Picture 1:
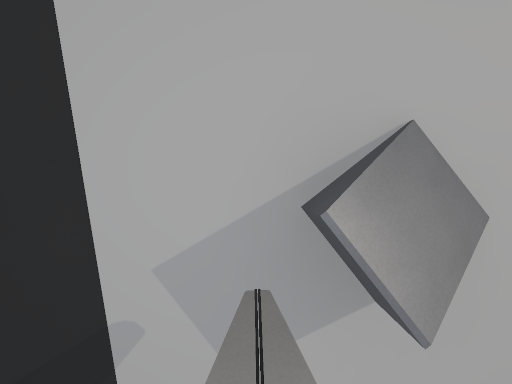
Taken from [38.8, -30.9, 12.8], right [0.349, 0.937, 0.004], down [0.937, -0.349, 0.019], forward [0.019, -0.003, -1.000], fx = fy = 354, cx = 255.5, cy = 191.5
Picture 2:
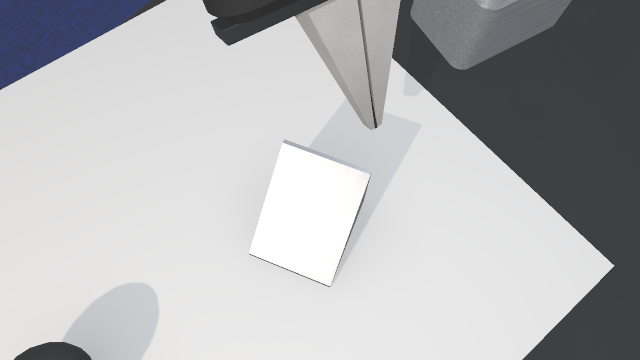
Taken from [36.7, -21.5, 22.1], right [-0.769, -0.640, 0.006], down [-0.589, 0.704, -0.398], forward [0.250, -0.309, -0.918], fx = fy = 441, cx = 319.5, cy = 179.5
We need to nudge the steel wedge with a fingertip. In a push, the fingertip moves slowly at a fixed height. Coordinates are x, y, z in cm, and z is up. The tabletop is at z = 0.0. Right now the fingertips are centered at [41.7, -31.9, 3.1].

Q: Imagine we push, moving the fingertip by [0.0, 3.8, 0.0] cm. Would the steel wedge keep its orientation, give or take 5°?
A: Yes

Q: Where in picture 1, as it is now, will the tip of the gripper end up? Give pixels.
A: [387, 250]

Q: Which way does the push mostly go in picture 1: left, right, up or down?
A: right

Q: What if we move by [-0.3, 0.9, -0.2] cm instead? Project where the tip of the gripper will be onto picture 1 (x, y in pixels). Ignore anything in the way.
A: [285, 272]

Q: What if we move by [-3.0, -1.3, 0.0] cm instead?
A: [174, 210]

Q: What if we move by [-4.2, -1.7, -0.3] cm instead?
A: [150, 174]

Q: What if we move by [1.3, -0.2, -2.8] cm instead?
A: [264, 307]

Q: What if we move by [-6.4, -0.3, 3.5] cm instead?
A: [115, 19]

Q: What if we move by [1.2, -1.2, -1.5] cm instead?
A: [233, 329]
